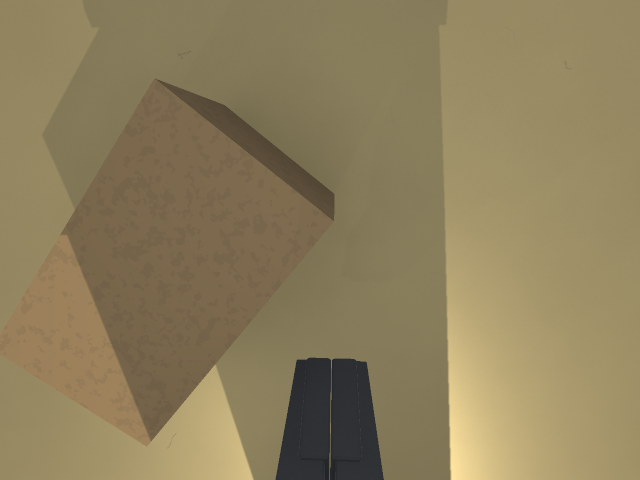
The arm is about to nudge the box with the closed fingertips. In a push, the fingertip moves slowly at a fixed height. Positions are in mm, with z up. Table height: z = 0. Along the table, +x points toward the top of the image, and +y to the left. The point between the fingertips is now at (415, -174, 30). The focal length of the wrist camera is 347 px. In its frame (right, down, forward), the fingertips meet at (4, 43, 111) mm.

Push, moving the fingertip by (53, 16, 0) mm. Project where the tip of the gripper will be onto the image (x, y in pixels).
(276, 211)

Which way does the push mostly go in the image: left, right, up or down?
up

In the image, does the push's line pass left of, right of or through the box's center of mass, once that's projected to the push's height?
Right of it

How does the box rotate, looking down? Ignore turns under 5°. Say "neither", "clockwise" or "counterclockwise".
counterclockwise

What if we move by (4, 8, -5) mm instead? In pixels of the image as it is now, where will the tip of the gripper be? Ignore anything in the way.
(307, 353)

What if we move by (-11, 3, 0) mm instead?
(323, 403)

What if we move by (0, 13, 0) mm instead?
(292, 372)

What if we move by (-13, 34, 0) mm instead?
(230, 405)
